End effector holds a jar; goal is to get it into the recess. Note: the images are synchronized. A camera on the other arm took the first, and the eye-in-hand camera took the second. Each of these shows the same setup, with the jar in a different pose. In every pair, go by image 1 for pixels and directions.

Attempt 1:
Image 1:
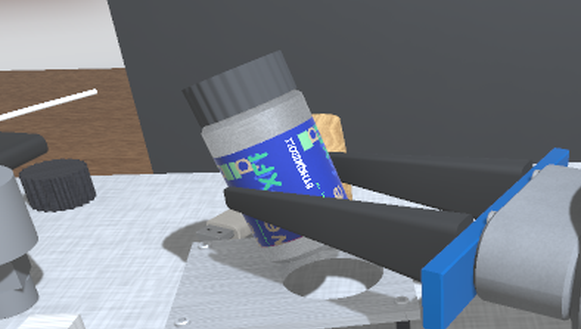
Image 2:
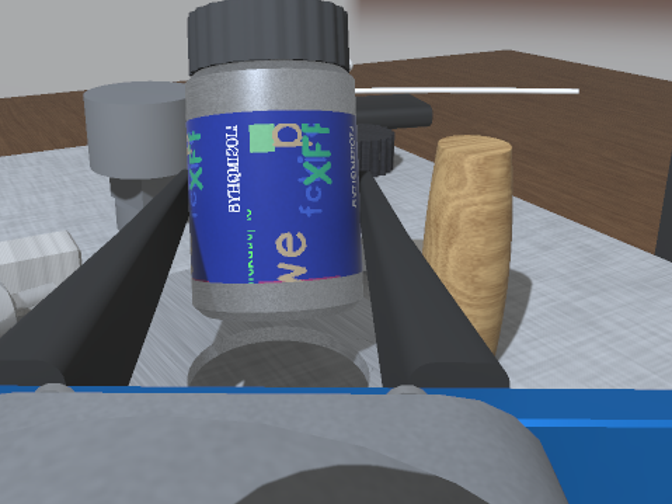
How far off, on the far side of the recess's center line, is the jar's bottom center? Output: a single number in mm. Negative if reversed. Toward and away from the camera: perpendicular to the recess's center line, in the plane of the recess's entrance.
4.1
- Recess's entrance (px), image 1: (332, 272)
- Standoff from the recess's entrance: 10.9 mm

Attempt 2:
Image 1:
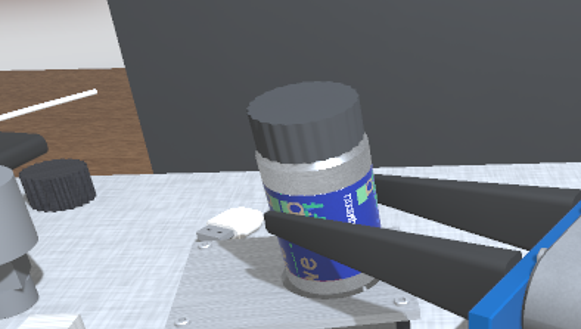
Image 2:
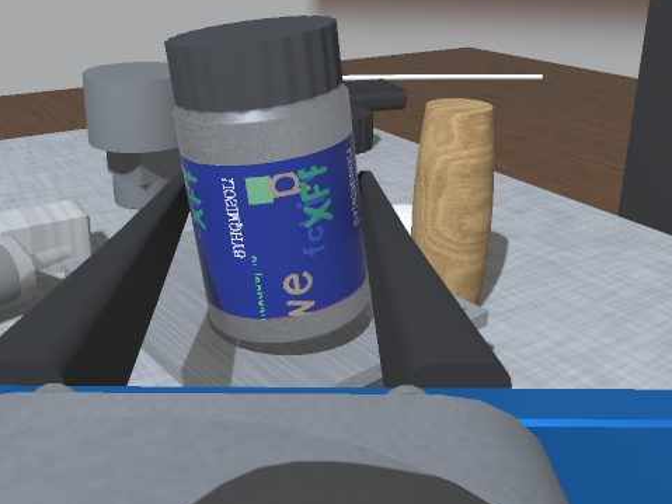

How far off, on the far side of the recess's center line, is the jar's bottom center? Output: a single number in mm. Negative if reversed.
-1.3
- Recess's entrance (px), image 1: (332, 272)
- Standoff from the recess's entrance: 2.1 mm
